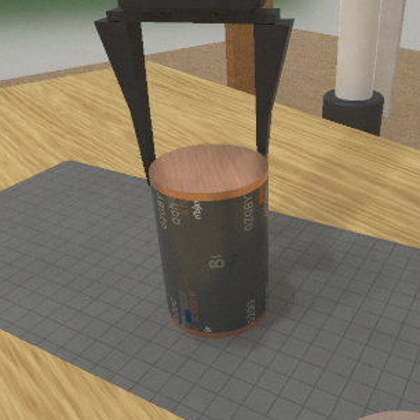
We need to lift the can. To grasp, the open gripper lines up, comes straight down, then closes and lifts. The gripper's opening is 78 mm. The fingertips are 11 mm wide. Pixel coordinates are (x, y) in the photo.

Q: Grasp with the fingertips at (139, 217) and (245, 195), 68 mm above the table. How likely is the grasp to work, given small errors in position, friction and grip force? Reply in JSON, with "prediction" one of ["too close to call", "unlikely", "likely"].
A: {"prediction": "too close to call"}
